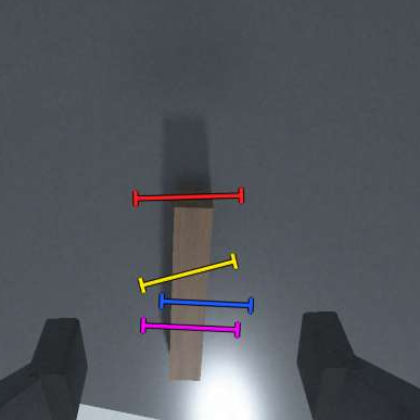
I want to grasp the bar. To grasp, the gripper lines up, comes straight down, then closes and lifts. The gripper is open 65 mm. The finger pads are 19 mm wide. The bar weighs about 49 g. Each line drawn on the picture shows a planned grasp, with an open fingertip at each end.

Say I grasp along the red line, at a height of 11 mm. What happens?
It's held firmly, and lifts cleanly.
